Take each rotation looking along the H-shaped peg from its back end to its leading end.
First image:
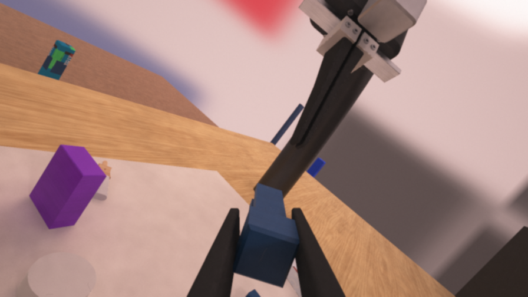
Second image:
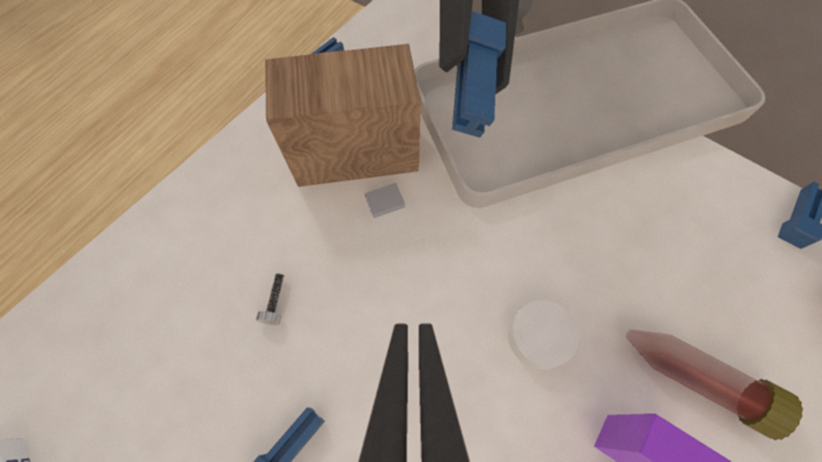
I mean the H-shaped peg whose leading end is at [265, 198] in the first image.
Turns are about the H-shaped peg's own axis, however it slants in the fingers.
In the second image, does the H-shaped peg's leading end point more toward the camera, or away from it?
toward
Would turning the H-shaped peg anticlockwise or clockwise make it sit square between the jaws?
anticlockwise
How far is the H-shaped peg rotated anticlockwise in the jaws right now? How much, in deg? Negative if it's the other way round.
-19
